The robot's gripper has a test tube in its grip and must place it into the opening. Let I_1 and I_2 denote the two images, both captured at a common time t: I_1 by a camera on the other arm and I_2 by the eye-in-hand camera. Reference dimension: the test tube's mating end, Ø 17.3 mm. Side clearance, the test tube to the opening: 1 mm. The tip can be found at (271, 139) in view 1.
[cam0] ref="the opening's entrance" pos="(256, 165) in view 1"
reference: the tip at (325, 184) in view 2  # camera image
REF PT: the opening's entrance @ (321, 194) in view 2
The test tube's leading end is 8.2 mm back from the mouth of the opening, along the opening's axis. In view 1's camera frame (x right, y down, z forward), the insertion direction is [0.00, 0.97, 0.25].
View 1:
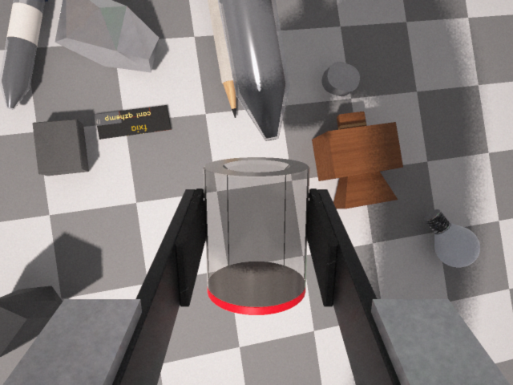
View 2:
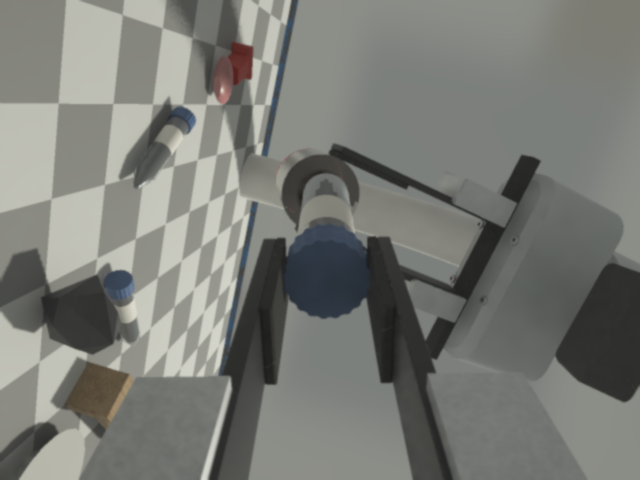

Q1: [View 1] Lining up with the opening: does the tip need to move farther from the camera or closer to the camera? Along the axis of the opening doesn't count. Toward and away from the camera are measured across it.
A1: closer
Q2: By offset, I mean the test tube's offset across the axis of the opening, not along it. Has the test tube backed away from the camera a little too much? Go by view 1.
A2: Yes
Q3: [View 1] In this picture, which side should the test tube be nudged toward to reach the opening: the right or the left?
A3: It should be nudged toward the left.
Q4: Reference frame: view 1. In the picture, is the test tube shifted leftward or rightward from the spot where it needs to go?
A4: It's shifted rightward.
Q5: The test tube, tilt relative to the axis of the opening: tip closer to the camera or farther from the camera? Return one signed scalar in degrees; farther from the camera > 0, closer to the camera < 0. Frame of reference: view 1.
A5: -4
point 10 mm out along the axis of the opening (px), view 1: (256, 134)
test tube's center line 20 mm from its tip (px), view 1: (260, 76)
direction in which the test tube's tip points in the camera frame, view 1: [0.19, 0.97, 0.17]
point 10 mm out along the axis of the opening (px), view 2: (324, 197)
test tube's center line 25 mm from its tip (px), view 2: (325, 202)
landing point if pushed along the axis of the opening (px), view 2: (322, 182)
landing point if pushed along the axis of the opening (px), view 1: (271, 164)
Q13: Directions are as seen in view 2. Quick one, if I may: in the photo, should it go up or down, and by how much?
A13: Down, 5.1 mm
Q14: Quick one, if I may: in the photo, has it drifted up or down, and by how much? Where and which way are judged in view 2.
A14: Up, 5.1 mm
